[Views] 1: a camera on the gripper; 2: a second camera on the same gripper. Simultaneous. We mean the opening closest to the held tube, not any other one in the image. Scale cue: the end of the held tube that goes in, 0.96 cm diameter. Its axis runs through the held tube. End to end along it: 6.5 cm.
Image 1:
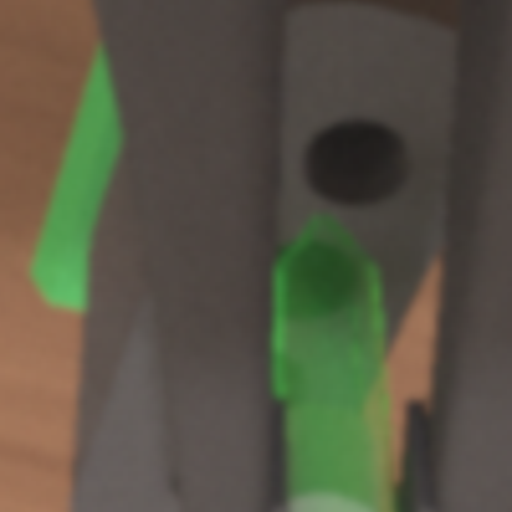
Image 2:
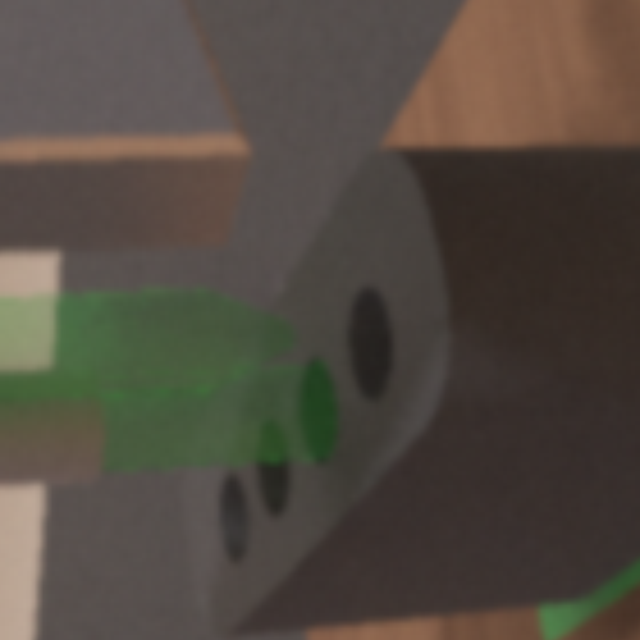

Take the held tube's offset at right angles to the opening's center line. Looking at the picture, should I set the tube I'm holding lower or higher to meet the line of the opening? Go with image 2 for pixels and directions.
lower
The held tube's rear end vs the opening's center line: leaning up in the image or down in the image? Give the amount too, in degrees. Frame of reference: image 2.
0 deg
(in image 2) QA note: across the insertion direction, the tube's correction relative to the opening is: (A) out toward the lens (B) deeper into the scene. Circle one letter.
A
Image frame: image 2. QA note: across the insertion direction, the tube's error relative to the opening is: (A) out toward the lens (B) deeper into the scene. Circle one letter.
B
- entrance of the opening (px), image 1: (356, 163)
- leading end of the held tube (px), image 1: (322, 223)
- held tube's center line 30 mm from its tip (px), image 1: (336, 440)
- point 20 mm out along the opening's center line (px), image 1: (368, 294)
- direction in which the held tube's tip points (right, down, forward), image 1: [0.00, -0.75, 0.66]
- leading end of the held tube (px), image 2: (290, 335)
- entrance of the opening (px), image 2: (370, 343)
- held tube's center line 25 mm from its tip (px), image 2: (39, 347)
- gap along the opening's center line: 6.6 mm
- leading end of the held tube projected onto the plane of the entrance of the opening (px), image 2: (353, 332)
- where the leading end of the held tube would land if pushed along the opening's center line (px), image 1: (319, 182)
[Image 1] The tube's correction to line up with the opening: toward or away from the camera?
Toward
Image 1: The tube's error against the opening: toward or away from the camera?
Away
